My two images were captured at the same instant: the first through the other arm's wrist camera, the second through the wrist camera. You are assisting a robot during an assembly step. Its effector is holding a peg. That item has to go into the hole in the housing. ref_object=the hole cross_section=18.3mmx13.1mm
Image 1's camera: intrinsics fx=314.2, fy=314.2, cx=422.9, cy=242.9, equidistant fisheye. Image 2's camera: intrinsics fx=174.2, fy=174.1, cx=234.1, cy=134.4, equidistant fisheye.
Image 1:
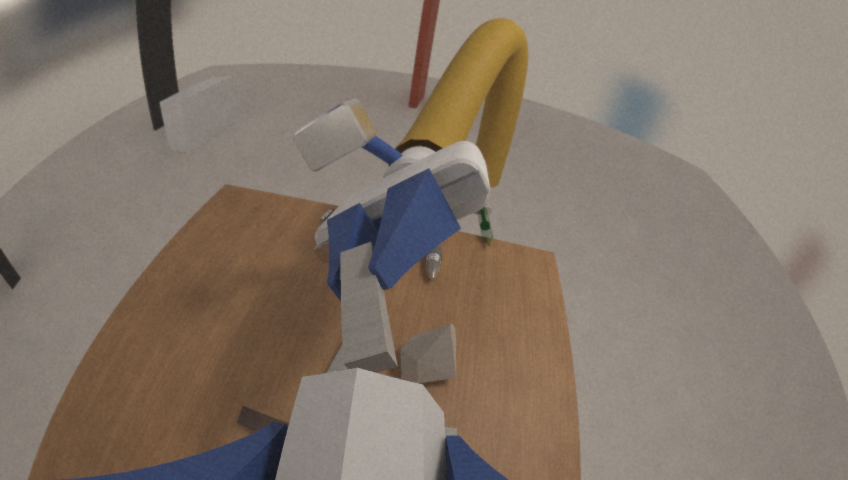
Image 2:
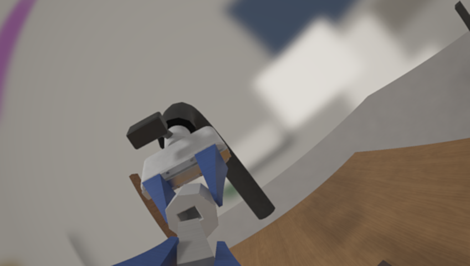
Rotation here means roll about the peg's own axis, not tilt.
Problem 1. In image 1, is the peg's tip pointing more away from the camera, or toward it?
Toward

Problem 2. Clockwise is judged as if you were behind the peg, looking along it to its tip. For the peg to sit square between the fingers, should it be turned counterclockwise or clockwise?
Clockwise
